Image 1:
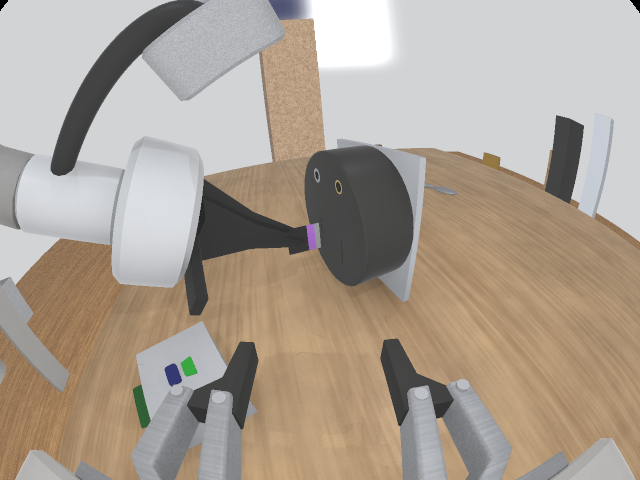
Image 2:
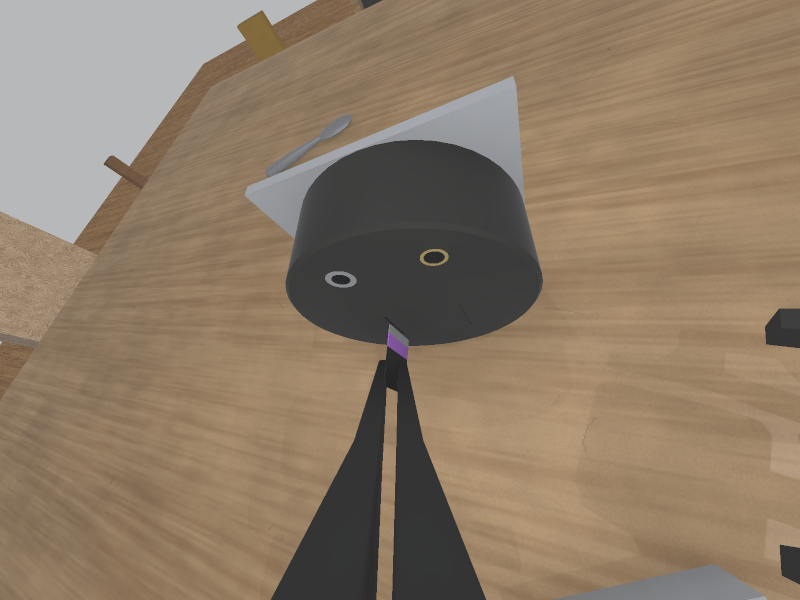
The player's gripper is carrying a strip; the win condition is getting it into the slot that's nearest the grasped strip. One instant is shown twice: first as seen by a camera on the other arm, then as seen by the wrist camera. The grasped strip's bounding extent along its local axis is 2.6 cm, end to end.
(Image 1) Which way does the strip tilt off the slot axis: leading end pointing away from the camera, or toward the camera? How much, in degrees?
toward, 4°

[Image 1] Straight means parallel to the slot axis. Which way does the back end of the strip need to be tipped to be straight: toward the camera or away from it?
The back end needs to be tipped toward the camera.

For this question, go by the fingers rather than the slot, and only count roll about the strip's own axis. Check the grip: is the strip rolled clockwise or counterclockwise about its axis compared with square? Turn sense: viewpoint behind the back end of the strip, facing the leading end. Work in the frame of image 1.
counterclockwise

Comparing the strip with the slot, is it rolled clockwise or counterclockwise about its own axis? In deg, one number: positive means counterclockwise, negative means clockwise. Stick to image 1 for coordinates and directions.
-1

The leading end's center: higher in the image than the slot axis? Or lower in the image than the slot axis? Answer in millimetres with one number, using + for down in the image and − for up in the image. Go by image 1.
2

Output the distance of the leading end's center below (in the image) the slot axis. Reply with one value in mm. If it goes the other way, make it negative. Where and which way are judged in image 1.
2
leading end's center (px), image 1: (319, 235)
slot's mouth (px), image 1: (322, 231)
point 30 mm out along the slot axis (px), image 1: (286, 241)
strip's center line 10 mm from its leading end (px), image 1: (307, 238)
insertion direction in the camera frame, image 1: [0.92, -0.27, 0.30]
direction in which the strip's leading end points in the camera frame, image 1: [0.95, -0.23, 0.22]
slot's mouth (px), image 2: (395, 326)
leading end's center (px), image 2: (399, 332)
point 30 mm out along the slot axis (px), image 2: (394, 392)
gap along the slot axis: 3 mm
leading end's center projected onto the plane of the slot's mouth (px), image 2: (399, 327)
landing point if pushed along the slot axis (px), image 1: (323, 234)

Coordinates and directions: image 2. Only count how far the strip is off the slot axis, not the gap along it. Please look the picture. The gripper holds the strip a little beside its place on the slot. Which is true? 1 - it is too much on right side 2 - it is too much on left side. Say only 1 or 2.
1

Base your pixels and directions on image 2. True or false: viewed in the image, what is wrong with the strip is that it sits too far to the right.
True
